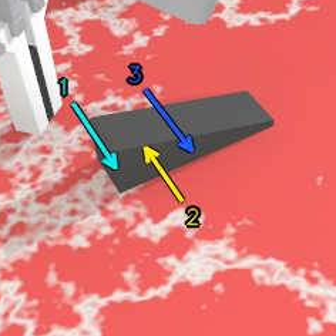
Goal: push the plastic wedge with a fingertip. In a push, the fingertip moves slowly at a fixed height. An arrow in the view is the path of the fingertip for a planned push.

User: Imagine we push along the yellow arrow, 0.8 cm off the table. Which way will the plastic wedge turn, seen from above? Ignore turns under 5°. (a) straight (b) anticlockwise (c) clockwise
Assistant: c

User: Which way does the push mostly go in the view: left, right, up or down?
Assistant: up

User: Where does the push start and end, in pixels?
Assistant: From (181, 200) to (145, 148)
